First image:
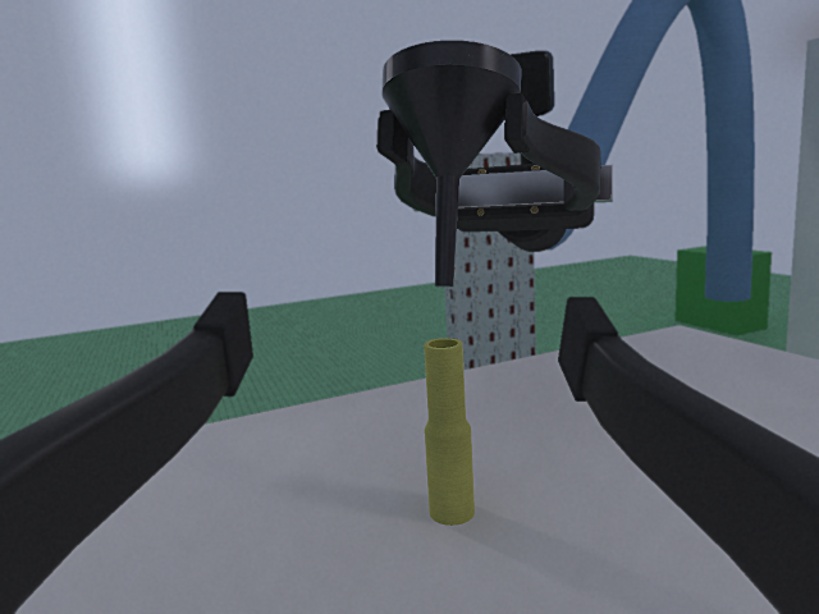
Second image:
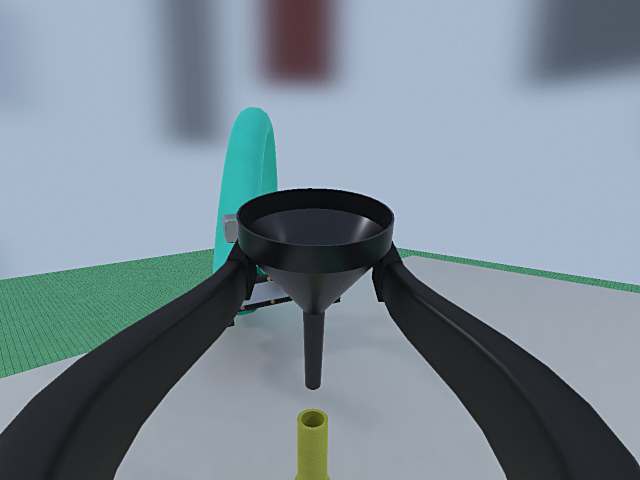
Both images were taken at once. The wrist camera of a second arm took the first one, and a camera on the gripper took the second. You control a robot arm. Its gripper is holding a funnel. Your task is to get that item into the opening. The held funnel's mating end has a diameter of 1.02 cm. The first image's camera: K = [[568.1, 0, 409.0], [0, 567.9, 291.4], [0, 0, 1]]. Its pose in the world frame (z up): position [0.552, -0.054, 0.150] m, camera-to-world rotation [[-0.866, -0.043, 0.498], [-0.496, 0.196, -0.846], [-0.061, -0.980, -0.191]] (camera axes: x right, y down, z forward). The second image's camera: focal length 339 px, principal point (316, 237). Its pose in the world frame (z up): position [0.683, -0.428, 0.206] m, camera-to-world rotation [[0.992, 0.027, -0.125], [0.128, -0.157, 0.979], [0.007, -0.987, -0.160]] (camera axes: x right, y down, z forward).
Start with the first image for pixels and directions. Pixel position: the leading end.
(444, 286)
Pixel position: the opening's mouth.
(443, 343)
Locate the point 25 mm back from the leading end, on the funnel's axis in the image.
(446, 229)
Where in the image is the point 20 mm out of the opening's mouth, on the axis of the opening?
(440, 298)
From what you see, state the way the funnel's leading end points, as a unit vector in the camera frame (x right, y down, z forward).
[-0.04, 1.00, -0.07]
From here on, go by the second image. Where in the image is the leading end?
(312, 383)
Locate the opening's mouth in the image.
(312, 418)
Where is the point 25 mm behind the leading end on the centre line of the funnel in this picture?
(313, 346)
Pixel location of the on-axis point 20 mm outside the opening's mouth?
(312, 384)
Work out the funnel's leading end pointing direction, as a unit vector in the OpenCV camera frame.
[-0.02, 0.90, 0.43]
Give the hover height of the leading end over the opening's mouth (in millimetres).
24.1
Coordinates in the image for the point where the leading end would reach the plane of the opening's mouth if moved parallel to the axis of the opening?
(312, 425)
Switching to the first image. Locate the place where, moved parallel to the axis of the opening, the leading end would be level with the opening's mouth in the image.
(446, 340)
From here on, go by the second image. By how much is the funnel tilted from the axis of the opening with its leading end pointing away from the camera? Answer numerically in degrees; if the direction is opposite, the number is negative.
16
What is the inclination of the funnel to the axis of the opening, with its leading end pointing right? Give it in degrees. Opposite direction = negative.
0
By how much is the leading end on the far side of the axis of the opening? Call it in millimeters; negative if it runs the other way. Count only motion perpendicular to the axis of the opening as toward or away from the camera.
-5.1
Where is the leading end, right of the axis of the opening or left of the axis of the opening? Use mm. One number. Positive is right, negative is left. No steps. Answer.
0.0
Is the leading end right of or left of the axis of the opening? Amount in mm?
0.0 mm
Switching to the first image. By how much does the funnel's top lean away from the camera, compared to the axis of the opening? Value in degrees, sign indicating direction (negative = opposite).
15
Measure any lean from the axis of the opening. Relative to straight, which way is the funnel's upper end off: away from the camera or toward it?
Its upper end is off away from the camera.
